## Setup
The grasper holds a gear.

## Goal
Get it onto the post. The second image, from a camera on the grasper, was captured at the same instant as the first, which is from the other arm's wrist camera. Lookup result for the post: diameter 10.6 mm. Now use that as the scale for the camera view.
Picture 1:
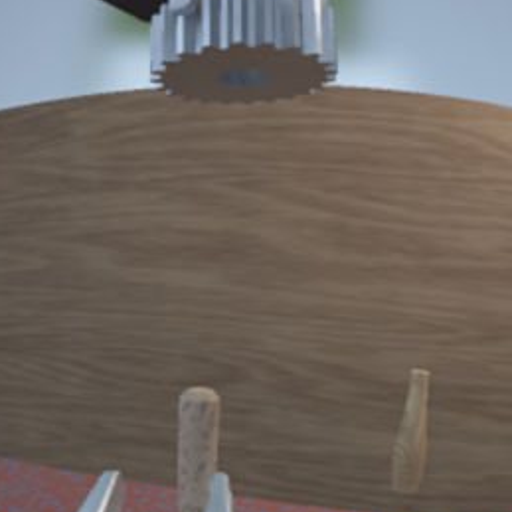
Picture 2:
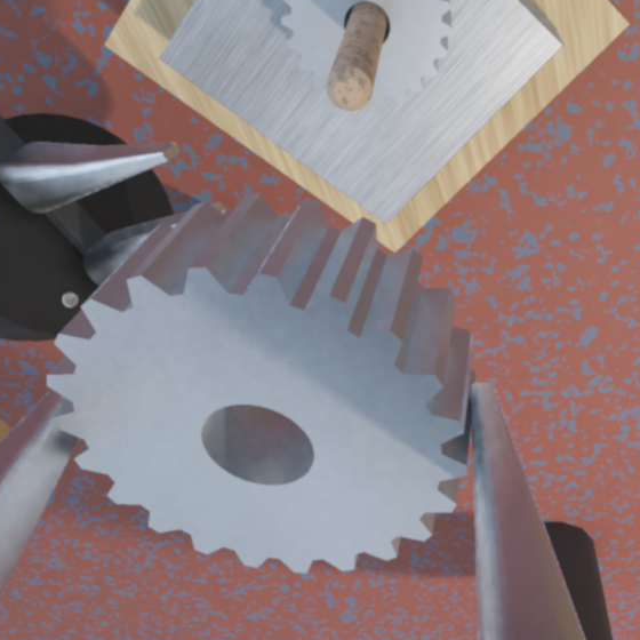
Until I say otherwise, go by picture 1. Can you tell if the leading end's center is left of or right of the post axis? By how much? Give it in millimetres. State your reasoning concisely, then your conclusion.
Leading end at (243, 78), post at (200, 390)
Gap along the axis ≈ 83.7 mm
Pushed straight on, it lands at (217, 392)
Its miss has a component of 17.8 px right
Scale that way ≈ 3.82 px/mm
Offset = 17.8 / 3.82 = 4.7 mm
Answer: 4.7 mm right
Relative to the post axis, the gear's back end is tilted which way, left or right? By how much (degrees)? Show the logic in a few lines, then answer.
Leading end at (243, 78)
10 mm back along its center line: (243, 45)
If it were straight, that would be at (247, 46)
The difference has a component of 4.3 px left
At about 3.79 px/mm, that's 4.3 / 3.79 = 1.1 mm
Its back end leans asin(1.1 / 10) = 6° that way, so its leading end points right
Answer: 6° left
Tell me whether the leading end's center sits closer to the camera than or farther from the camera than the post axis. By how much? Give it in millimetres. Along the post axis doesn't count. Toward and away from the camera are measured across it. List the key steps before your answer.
Picture 1: leading end at (243, 78), post at (200, 390)
Picture 2: leading end at (297, 357), post at (348, 92)
Let g be the gap along the axis, d the offset away from picture 1's camera, and s the offset to the right in picture 1
s ≈ 4.7 mm
In picture 1 it looks 81.8 mm out along the axis: 0.98 g + 0.19 d = 81.8
In picture 2 it looks 35.3 mm out along the axis: 0.38 g - 0.77 d + 0.51 s = 35.3
Solving: g = 83.7 mm, d = -1.4 mm
Answer: 1.4 mm closer
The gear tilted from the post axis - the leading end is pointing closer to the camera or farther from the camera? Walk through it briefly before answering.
If it were straight, the gear would be seen about 113° from end-on
It's seen about 110° from end-on
Its back end leans 113 - 110 = 3° closer to the camera, so its leading end points farther from the camera
Answer: farther
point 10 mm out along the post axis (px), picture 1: (201, 352)
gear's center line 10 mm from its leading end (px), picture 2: (274, 408)
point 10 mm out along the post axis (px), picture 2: (343, 109)
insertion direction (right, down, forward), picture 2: [-0.01, -0.62, 0.79]
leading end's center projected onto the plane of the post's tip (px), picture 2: (356, 112)
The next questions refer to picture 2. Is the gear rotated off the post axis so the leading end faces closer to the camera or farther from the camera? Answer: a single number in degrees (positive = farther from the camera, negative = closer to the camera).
1
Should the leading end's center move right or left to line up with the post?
left
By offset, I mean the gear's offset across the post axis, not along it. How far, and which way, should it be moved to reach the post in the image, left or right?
2.9 mm left
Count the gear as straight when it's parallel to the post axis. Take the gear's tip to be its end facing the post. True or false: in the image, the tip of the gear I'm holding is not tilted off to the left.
True
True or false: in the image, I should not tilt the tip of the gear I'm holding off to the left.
False
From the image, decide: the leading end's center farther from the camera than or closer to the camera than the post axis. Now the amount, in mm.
3.9 mm farther
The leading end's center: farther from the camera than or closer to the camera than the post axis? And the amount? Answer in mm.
3.9 mm farther
